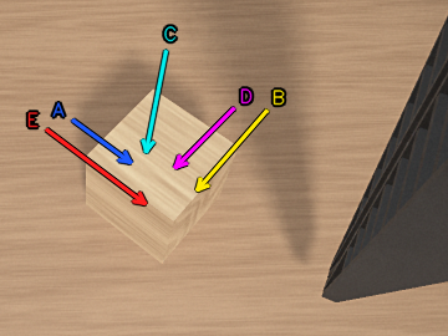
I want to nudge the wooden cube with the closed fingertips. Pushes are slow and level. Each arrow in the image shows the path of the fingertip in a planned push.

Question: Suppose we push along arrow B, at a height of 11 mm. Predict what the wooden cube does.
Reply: It slides, and turns clockwise by about 35° (seen from above).
